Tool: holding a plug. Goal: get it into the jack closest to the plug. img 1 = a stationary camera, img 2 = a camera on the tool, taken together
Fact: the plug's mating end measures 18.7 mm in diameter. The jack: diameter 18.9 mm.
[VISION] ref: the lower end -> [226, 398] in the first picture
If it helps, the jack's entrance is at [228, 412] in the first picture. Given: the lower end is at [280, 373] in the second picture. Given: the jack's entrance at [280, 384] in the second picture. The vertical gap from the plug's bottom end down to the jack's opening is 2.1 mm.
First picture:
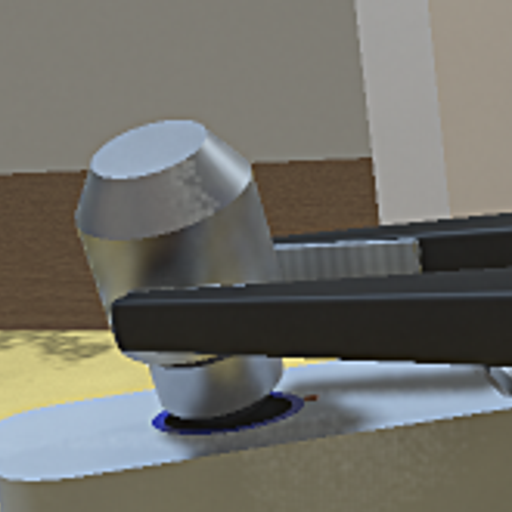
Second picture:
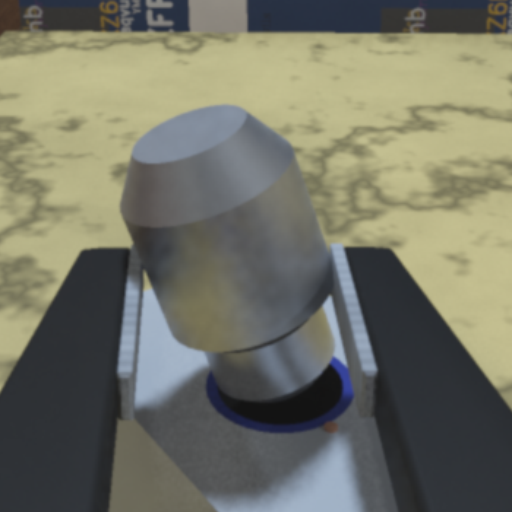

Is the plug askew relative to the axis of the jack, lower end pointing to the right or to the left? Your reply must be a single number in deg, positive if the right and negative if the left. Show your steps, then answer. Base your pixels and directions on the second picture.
Lower end at [280, 373]
30 mm back along its center line: [215, 202]
If it were straight, that would be at [280, 192]
The difference has a component of 64.9 px to the left
At about 7.21 px/mm, that's 64.9 / 7.21 = 9.0 mm
Its top leans asin(9.0 / 30) = 17° that way, so its lower end points to the right
=> +17

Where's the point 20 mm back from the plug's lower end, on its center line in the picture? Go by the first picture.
[189, 280]

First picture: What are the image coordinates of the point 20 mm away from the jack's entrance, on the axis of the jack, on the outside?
[210, 278]

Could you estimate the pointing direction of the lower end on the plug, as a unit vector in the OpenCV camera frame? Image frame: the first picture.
[0.29, 0.80, 0.53]

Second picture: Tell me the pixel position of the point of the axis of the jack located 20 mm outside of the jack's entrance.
[279, 268]

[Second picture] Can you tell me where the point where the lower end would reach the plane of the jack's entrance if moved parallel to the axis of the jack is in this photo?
[280, 384]

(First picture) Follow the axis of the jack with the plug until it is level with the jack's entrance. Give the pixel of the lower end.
[228, 412]
